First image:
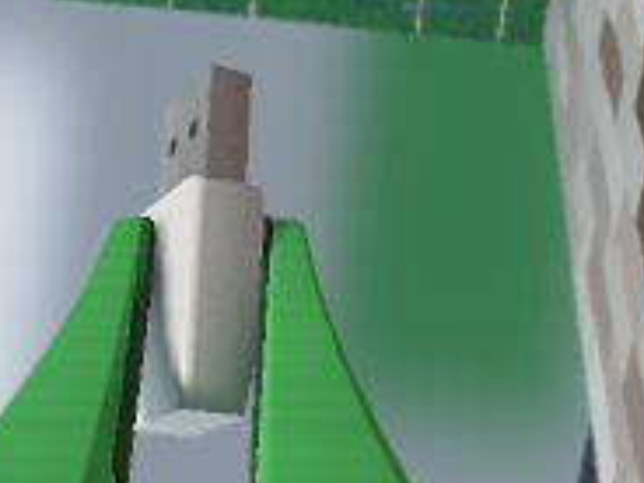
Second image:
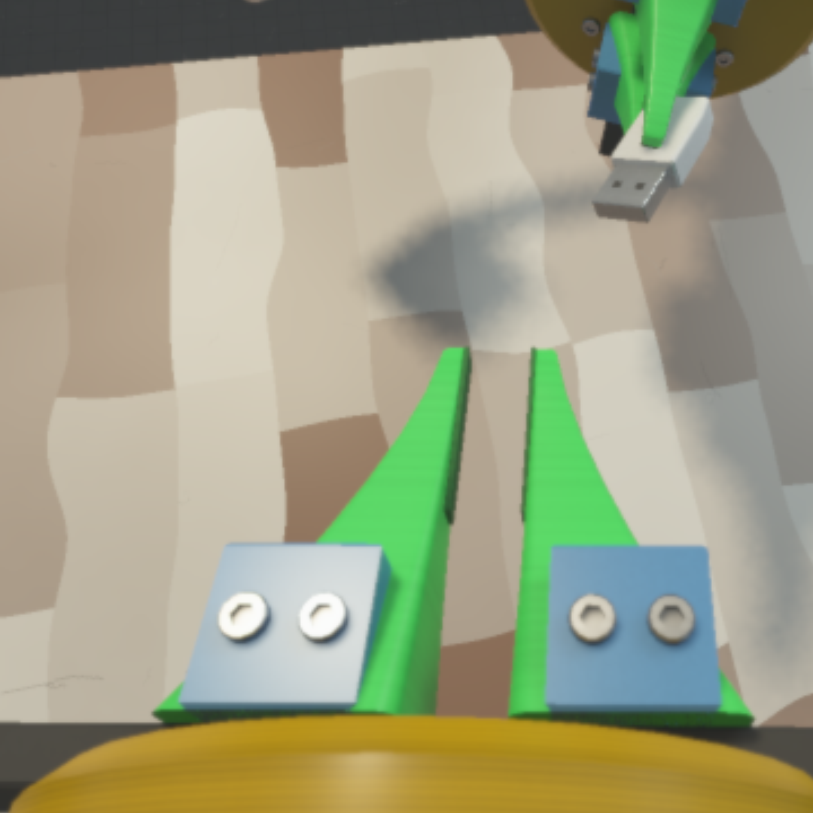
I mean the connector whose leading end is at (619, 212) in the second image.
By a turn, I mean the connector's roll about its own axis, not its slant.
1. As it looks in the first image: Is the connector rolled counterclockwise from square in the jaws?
no
